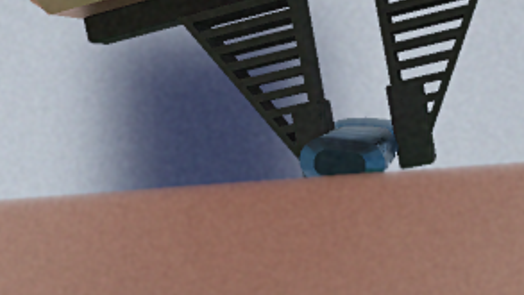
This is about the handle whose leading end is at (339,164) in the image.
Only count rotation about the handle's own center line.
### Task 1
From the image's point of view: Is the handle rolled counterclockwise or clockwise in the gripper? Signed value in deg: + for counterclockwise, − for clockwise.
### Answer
-19
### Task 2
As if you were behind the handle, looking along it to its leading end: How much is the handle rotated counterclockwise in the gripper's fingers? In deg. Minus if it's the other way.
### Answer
19
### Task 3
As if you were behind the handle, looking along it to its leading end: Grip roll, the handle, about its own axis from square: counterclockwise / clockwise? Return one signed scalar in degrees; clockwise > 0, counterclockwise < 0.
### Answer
-19
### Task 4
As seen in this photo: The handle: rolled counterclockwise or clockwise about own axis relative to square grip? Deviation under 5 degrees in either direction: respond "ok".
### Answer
clockwise
